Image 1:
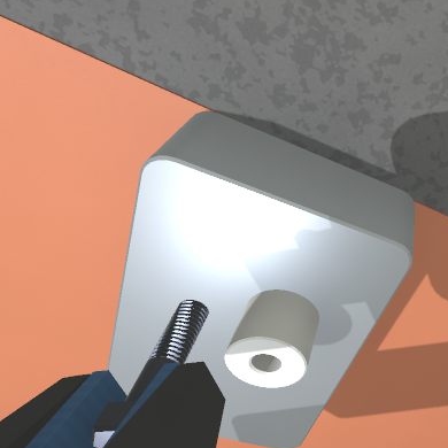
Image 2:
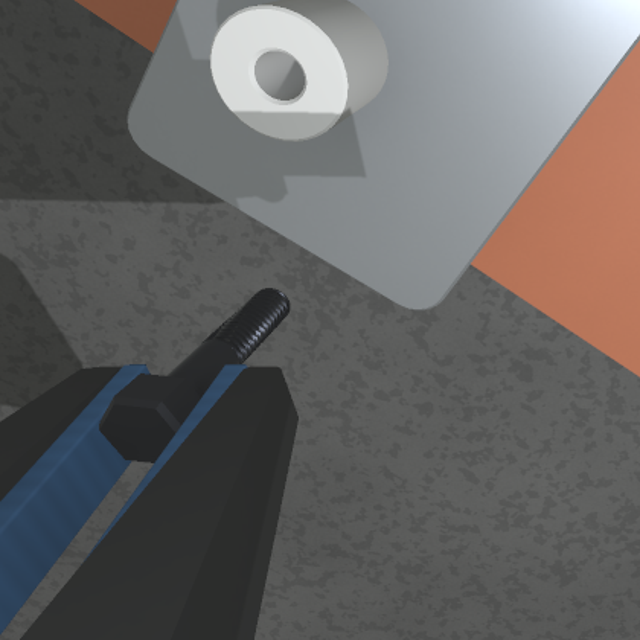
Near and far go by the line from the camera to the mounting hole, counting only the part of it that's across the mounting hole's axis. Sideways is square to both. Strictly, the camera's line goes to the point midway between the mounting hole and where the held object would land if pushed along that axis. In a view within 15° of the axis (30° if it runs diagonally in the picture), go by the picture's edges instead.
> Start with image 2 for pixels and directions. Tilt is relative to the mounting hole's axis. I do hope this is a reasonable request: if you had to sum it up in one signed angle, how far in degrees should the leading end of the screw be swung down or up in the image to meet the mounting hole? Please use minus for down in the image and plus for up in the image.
+1.7°

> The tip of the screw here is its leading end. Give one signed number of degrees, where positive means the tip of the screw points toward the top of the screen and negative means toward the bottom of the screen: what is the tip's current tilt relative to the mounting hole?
-1.7

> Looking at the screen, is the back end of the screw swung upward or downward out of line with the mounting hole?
upward

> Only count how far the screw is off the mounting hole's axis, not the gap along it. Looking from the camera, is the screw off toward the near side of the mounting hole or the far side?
Far side

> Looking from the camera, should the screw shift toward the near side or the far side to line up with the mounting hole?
Near side

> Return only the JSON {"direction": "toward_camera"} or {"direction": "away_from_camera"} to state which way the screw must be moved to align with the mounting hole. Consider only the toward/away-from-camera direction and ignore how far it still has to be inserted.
{"direction": "toward_camera"}

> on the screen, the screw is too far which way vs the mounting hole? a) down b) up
a
